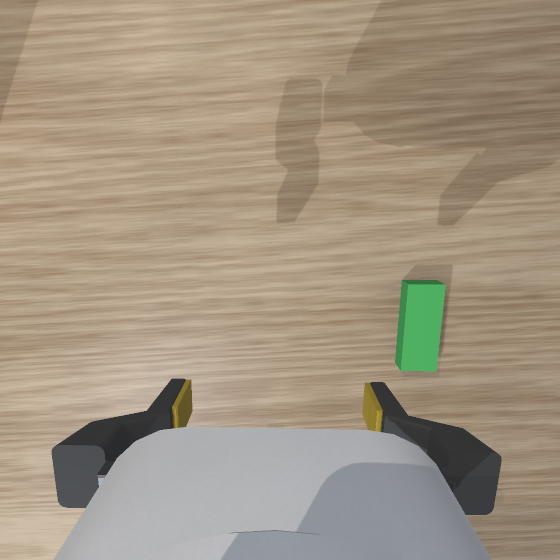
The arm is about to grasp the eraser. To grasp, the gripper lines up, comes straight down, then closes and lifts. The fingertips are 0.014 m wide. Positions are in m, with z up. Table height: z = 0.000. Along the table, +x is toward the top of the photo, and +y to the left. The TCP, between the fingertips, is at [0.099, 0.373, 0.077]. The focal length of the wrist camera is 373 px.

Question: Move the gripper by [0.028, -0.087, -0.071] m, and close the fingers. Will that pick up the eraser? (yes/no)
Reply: yes

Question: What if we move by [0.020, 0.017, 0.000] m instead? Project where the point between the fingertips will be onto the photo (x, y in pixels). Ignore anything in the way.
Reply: [230, 347]

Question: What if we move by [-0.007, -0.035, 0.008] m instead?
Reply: [374, 426]
